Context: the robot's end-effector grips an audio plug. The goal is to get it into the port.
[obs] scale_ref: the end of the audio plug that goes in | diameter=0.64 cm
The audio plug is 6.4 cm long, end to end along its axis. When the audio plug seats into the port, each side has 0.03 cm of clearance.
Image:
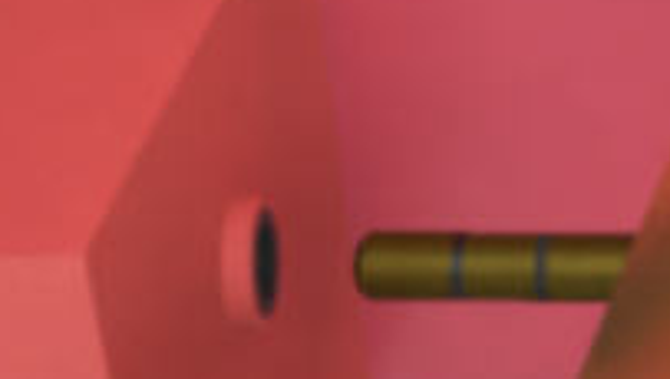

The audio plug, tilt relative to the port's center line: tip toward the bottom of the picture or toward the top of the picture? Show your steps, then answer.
Tip at x=359, y=265
20 mm back along its center line: x=578, y=267
If it were straight, that would be at x=579, y=258
The difference has a component of 9.1 px toward the bottom of the picture
At about 11.06 px/mm, that's 9.1 / 11.06 = 0.8 mm
Its rear end leans asin(0.8 / 20) = 2° that way, so its tip points toward the top of the picture
Answer: Up
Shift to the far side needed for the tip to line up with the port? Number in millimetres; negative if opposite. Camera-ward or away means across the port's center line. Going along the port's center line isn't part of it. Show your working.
Tip at x=359, y=265, port at x=266, y=262
Gap along the axis ≈ 8.3 mm
Pushed straight in, it lands at x=268, y=268
Its miss has a component of 1.9 px to the far side
Scale that way ≈ 2.68 px/mm
Offset = 1.9 / 2.68 = 0.7 mm
Answer: -0.7
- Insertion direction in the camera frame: [-1.00, 0.03, -0.01]
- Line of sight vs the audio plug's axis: 76°
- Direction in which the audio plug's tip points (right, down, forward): [-1.00, -0.01, 0.04]
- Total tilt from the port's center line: 3°
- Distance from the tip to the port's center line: 0.9 mm
